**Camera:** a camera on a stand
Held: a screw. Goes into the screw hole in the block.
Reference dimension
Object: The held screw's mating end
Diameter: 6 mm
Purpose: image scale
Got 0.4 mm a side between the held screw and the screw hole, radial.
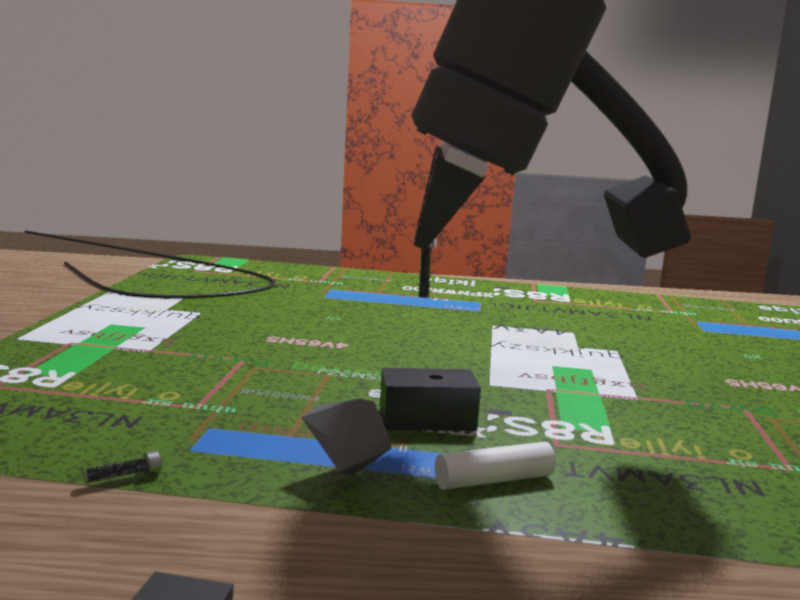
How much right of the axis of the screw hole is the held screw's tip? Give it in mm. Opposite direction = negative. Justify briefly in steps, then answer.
Tip at (423, 298), screw hole at (436, 377)
Gap along the axis ≈ 38.9 mm
Pushed straight in, it lands at (418, 375)
Its miss has a component of 17.9 px left
Scale that way ≈ 2.07 px/mm
Offset = 17.9 / 2.07 = 8.6 mm
=> -8.6

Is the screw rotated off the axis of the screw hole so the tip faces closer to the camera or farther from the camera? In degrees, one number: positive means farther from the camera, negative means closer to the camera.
-16

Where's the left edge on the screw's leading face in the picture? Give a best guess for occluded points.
(417, 297)

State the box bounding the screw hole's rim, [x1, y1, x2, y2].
[428, 374, 443, 379]

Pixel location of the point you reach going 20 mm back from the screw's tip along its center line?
(425, 255)

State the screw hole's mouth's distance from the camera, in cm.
40.5 cm

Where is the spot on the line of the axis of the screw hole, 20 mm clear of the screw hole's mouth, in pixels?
(438, 337)

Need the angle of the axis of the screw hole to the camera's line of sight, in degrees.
70°

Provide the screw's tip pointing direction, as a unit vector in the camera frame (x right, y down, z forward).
[-0.06, 1.00, -0.02]

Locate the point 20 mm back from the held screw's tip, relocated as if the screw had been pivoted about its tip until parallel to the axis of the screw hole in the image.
(426, 256)

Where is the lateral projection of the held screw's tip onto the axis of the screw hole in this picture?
(441, 299)
